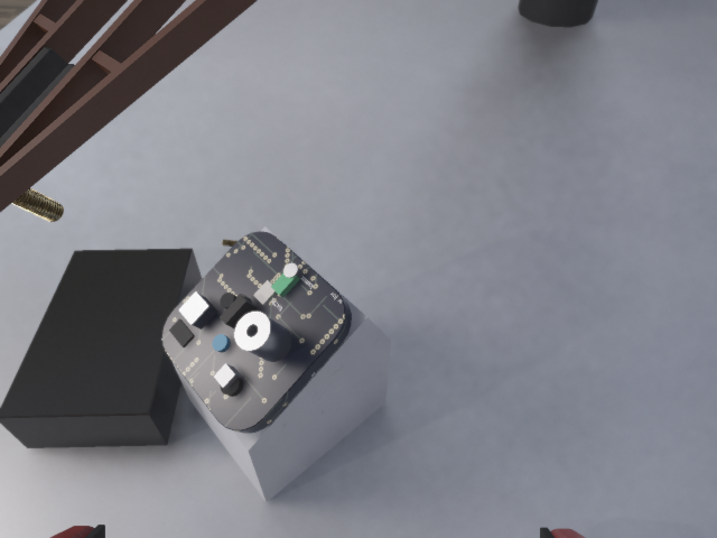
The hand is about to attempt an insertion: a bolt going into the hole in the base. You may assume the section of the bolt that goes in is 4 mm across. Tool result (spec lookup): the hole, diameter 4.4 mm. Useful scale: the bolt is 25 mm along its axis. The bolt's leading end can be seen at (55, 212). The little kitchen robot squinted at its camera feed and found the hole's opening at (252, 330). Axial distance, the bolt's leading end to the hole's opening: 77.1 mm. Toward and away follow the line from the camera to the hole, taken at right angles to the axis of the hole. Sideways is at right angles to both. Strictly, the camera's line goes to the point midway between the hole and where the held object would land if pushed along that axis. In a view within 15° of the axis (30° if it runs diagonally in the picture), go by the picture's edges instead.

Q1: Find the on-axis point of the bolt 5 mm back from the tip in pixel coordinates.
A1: (35, 202)
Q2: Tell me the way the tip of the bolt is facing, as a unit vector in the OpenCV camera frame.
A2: [0.21, 0.27, 0.94]
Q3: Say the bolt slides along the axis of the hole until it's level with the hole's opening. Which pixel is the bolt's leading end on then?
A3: (254, 327)
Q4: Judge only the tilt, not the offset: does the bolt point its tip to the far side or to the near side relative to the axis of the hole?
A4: Far side
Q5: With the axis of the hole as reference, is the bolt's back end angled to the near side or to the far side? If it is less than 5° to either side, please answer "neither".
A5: Near side
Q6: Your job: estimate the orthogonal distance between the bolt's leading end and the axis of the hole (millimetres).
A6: 1 mm
